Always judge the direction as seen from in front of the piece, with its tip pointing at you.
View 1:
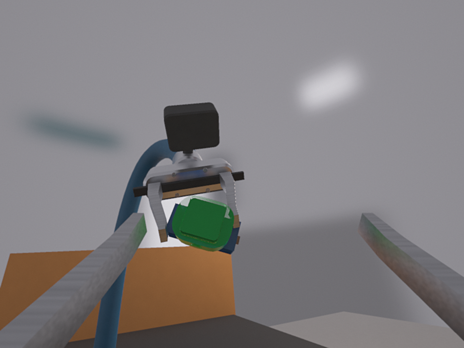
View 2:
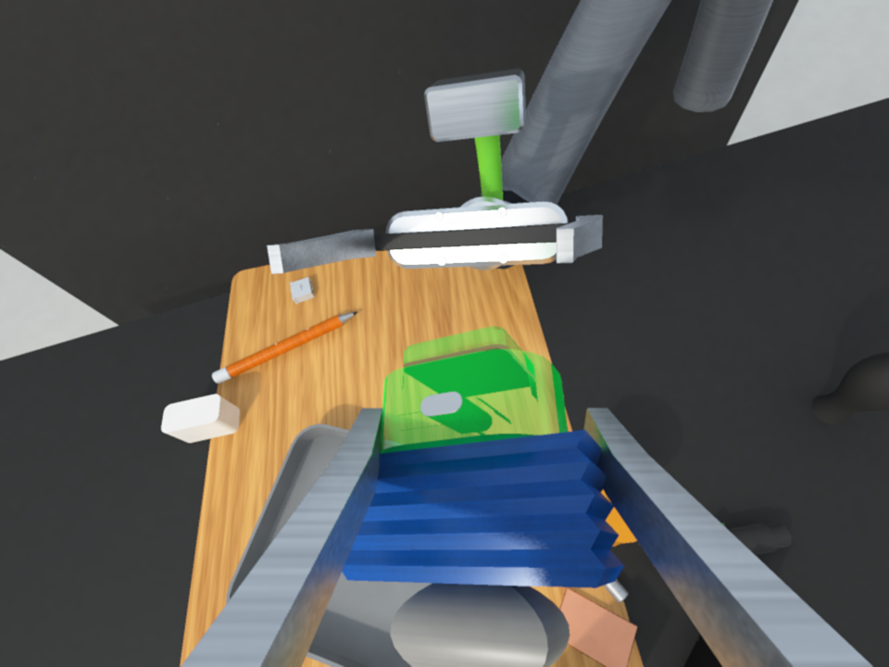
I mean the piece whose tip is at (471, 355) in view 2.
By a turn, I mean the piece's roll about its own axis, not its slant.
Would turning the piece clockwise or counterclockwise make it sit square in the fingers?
counterclockwise
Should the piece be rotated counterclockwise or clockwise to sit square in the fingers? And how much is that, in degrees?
27 deg counterclockwise
